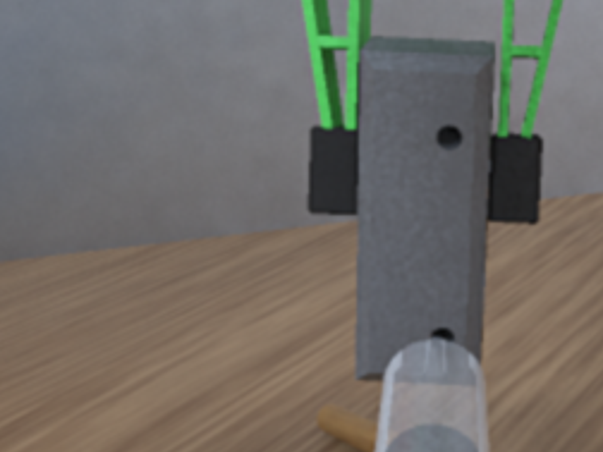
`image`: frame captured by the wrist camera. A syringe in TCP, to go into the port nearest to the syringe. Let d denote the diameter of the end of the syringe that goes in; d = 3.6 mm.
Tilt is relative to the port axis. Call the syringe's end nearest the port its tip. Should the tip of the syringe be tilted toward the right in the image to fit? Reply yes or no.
yes
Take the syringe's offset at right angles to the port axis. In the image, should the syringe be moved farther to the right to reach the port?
Yes
